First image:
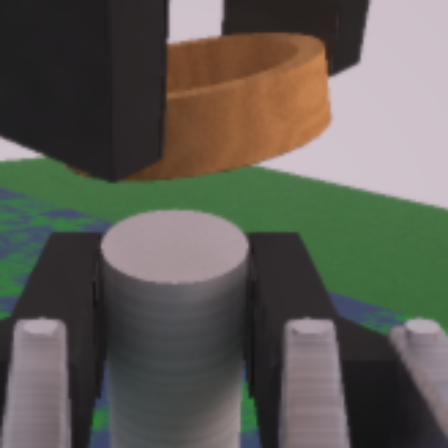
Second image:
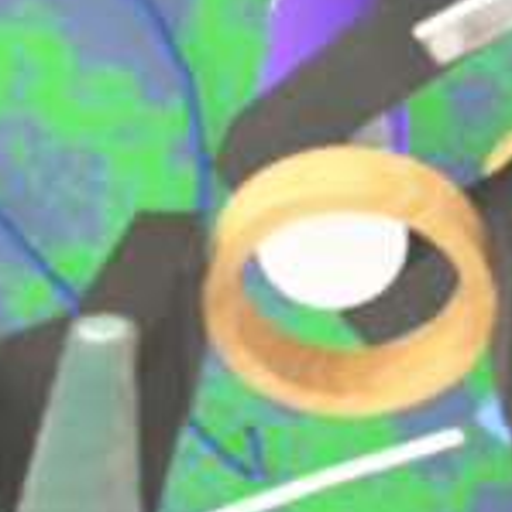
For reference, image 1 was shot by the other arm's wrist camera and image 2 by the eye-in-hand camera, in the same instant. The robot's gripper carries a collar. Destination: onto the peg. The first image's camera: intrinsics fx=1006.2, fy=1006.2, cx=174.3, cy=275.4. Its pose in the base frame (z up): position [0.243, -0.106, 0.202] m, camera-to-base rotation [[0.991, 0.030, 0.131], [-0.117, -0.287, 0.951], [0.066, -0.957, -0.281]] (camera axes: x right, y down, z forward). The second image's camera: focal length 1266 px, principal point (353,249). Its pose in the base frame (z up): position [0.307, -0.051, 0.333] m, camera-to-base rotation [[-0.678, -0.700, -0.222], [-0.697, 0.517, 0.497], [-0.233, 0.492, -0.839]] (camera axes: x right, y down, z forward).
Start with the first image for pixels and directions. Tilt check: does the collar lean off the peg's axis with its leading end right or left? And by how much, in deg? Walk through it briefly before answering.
Leading end at (195,136)
10 mm back along its center line: (185,70)
If it were straight, that would be at (196,72)
The difference has a component of 11.2 px left
At about 6.91 px/mm, that's 11.2 / 6.91 = 1.6 mm
Its rear end leans asin(1.6 / 10) = 9° that way, so its leading end points right
So: 9° right
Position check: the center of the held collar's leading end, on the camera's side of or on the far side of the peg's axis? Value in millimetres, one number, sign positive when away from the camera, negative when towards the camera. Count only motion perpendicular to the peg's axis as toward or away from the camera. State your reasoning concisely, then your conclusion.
The first image: leading end at (195,136), peg at (174,244)
The second image: leading end at (349,263), peg at (331,241)
Let g be the gap along the axis, d the offset away from the first image's camera, and s the offset to the right in the first image
s ≈ 3.2 mm
In the first image it looks 16.1 mm out along the axis: 0.86 g + 0.5 d - 0.01 s = 16.1
In the second image it looks 2.6 mm across the axis (right is positive): -0.8 d - 0.59 s = 2.6
Solving: g = 22.0 mm, d = -5.6 mm
So: -5.6
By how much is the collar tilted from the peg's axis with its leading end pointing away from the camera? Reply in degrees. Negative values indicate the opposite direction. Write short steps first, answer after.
Leading end at (195,136)
10 mm back along its center line: (185,70)
If it were straight, that would be at (196,72)
The difference has a component of 3.8 px away from the camera
At about 2.47 px/mm, that's 3.8 / 2.47 = 1.5 mm
Its rear end leans asin(1.5 / 10) = 9° that way, so its leading end points towards the camera
So: -9
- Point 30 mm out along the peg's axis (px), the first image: (174,70)
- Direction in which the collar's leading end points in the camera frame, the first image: [0.16, 0.91, 0.38]
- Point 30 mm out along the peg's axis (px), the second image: (332,325)
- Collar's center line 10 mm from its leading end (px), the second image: (349,306)
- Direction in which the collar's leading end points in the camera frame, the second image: [0.01, -0.60, 0.80]
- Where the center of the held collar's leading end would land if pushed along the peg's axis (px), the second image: (347,207)
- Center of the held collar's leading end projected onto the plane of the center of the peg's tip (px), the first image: (194,262)
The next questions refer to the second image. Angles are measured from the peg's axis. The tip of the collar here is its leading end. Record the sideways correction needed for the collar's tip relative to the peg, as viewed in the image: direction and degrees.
Left, 2°
